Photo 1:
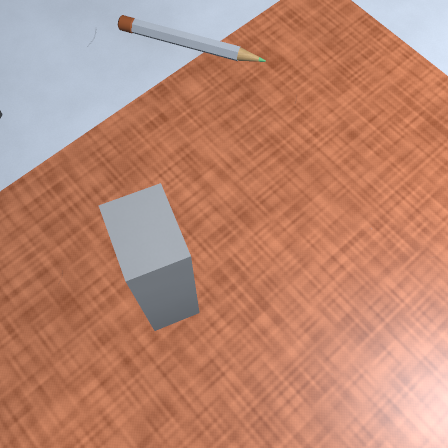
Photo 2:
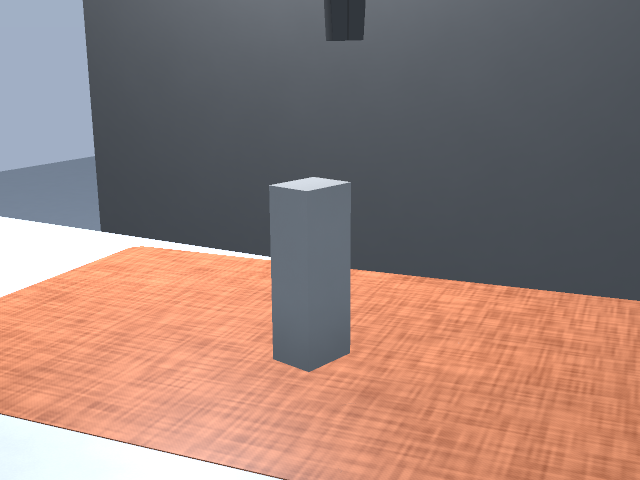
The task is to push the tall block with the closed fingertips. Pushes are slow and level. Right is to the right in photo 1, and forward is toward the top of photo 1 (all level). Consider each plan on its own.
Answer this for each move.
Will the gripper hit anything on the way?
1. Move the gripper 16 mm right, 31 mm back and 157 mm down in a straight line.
Yes.
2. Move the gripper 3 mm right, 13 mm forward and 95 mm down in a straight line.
No.
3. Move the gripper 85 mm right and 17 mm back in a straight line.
No.
